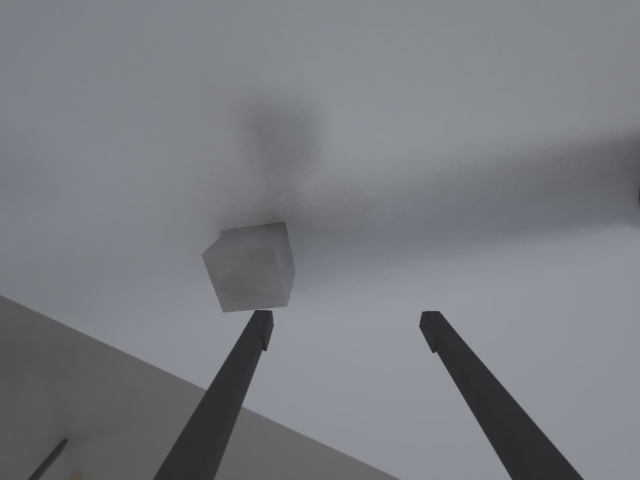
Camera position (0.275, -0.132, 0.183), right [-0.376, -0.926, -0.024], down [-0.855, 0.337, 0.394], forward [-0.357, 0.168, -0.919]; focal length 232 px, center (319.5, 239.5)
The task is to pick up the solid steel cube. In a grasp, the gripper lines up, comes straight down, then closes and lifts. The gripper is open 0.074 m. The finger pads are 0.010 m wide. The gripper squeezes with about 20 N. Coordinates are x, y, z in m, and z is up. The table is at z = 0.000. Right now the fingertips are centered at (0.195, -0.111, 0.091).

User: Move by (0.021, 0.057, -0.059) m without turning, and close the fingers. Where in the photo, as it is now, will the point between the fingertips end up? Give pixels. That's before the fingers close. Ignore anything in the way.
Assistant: (258, 263)

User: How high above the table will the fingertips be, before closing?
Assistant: 0.032 m

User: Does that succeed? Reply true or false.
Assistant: true

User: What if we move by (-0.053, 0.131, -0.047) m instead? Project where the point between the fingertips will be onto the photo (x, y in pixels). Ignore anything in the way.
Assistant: (219, 367)

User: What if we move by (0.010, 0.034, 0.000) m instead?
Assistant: (276, 322)
